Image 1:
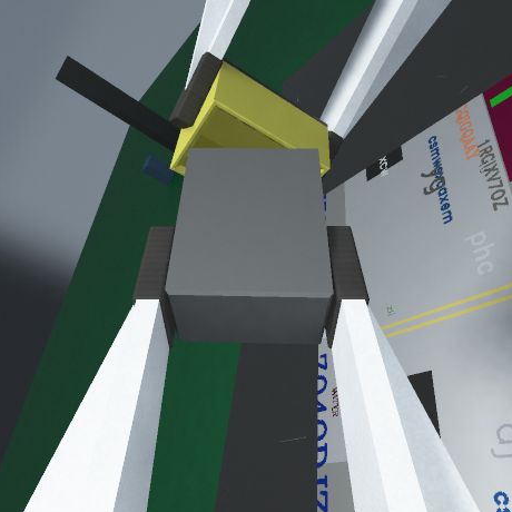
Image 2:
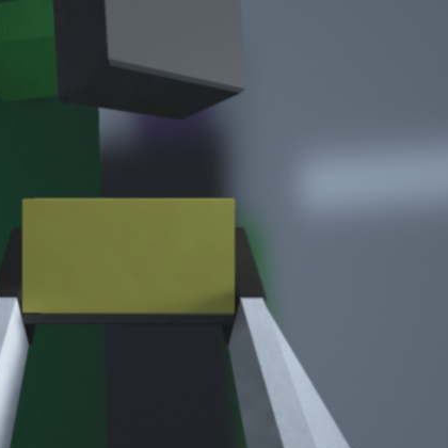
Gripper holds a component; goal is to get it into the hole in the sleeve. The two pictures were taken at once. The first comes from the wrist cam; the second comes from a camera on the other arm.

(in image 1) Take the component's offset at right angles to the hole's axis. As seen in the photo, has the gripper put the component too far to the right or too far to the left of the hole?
It has put it too far to the right.
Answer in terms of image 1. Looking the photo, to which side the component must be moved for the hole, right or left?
Left
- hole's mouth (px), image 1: [248, 169]
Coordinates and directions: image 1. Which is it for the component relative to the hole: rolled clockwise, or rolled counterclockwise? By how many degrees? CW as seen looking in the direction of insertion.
33° counterclockwise
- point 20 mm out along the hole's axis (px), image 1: [243, 206]
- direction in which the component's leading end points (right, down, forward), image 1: [0.04, -0.79, 0.61]
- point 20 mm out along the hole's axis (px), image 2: [128, 131]
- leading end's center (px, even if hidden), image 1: [253, 177]
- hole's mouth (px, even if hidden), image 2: [128, 206]
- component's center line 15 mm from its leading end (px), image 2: [148, 32]
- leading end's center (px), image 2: [152, 97]
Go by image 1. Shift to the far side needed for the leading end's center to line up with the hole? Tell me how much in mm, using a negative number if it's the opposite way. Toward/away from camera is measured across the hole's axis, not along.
16.0
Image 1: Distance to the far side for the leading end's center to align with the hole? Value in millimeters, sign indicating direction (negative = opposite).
16.0
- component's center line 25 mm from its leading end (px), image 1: [251, 238]
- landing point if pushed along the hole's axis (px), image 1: [258, 132]
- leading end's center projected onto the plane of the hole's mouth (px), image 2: [152, 199]
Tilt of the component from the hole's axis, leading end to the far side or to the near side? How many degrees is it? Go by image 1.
1° to the near side
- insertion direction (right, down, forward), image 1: [0.09, -0.77, 0.63]
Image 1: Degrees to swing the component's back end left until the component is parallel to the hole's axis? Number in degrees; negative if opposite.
3
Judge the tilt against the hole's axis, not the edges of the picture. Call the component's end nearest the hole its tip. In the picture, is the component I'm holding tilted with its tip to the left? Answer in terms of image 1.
Yes
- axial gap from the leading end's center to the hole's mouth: 23.5 mm
